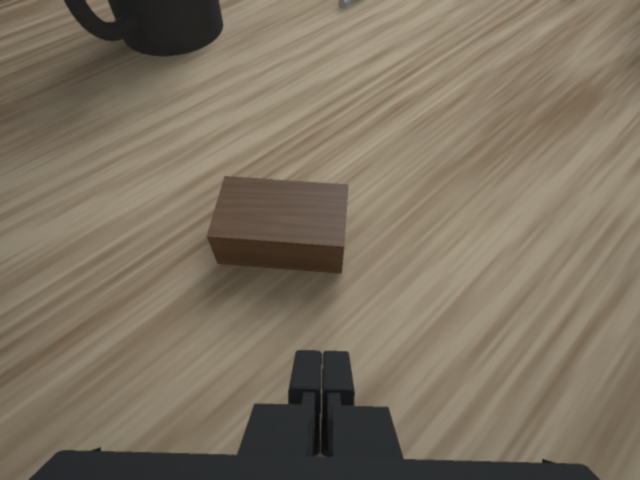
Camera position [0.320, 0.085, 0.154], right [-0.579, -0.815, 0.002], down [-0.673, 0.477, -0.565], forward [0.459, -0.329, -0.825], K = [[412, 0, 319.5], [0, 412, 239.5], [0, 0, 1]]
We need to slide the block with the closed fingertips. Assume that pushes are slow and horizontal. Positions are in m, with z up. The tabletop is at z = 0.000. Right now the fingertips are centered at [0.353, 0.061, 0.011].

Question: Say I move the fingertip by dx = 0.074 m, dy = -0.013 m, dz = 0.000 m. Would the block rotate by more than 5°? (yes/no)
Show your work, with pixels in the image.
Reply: The push goes from [321, 378] to [247, 220].
In the image, it goes mostly up.
The center of mass is at [282, 224].
The push's line passes left of the center of mass.
Pushing up, left of the center of mass, turns it clockwise.
Answer: yes

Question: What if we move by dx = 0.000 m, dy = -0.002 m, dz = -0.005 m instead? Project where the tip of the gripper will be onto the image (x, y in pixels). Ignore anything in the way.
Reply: [326, 379]

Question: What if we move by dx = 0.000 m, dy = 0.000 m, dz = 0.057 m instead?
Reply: [323, 306]

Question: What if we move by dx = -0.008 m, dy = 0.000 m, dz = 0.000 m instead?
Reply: [335, 398]
